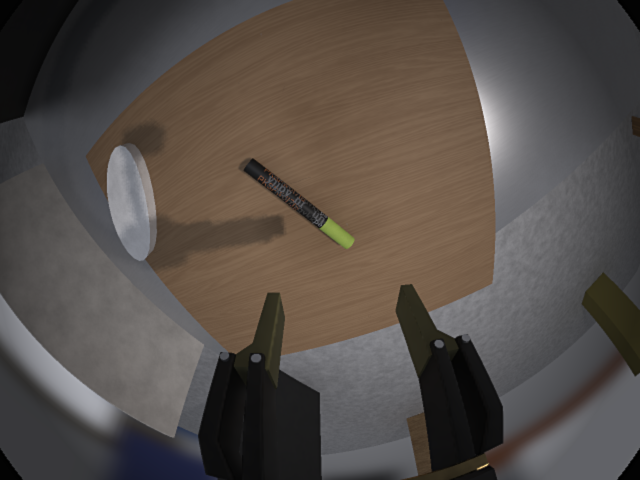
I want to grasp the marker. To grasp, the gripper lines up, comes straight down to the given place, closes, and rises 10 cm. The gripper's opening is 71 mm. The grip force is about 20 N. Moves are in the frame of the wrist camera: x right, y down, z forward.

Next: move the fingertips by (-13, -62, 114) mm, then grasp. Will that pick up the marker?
Yes

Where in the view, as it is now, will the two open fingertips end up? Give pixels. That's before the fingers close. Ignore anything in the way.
(286, 219) and (352, 216)
